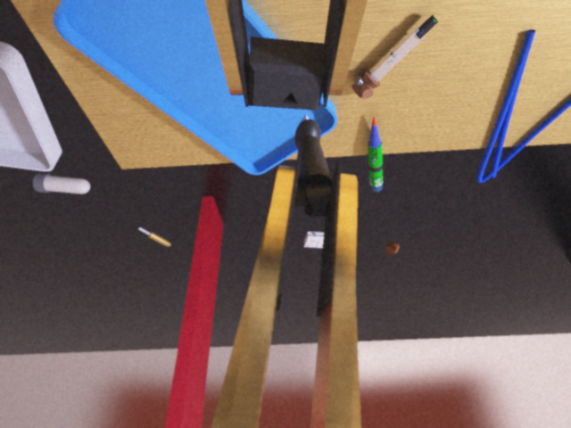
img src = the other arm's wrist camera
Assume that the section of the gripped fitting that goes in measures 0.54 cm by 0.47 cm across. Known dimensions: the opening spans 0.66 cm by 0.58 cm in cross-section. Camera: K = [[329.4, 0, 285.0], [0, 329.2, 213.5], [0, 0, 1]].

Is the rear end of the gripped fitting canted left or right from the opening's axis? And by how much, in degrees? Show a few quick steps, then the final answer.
Leading end at [305, 120]
30 mm back along its center line: [313, 178]
If it were straight, that would be at [309, 185]
The difference has a component of 4.8 px right
At about 2.91 px/mm, that's 4.8 / 2.91 = 1.6 mm
Its rear end leans asin(1.6 / 30) = 3° that way, so its leading end points left
Answer: 3° right
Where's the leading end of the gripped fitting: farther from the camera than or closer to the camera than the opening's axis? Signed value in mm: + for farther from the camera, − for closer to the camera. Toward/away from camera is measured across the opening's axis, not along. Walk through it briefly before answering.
Leading end at [305, 120], opening at [290, 99]
Gap along the axis ≈ 5.5 mm
Pushed straight in, it lands at [304, 109]
Its miss has a component of 10.8 px farther from the camera
Scale that way ≈ 1.91 px/mm
Offset = 10.8 / 1.91 = 5.7 mm
Answer: +5.7
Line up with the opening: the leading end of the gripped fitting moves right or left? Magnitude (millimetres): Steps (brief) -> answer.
Leading end at [305, 120], opening at [290, 99]
Gap along the axis ≈ 5.5 mm
Pushed straight in, it lands at [304, 109]
Its miss has a component of 13.8 px right
Scale that way ≈ 2.56 px/mm
Offset = 13.8 / 2.56 = 5.4 mm
Answer: 5.4 mm left
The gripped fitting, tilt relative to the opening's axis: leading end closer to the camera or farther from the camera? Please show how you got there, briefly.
Leading end at [305, 120]
30 mm back along its center line: [313, 178]
If it were straight, that would be at [309, 185]
The difference has a component of 5.8 px closer to the camera
At about 1.57 px/mm, that's 5.8 / 1.57 = 3.7 mm
Its rear end leans asin(3.7 / 30) = 7° that way, so its leading end points farther from the camera
Answer: farther
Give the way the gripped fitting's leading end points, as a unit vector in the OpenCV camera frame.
[-0.06, -0.82, 0.57]
